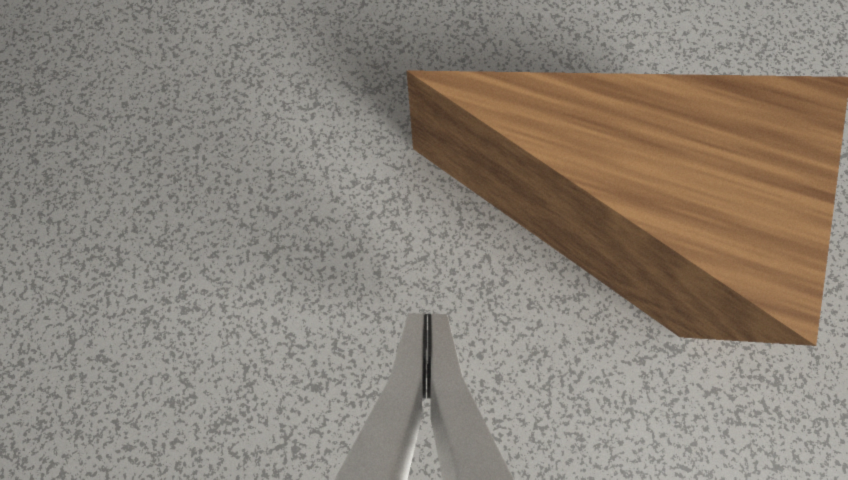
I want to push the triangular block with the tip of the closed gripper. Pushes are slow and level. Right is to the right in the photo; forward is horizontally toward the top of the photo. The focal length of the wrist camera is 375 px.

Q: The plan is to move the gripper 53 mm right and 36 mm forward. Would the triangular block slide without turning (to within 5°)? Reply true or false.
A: true

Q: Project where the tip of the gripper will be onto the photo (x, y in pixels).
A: [605, 206]

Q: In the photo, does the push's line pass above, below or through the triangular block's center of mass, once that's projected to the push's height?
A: Through it

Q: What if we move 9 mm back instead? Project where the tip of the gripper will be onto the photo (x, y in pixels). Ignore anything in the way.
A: [427, 364]

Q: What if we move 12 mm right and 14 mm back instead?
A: [470, 385]

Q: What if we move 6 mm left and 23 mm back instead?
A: [404, 422]

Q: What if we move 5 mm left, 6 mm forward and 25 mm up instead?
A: [405, 305]

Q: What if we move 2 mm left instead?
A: [419, 332]
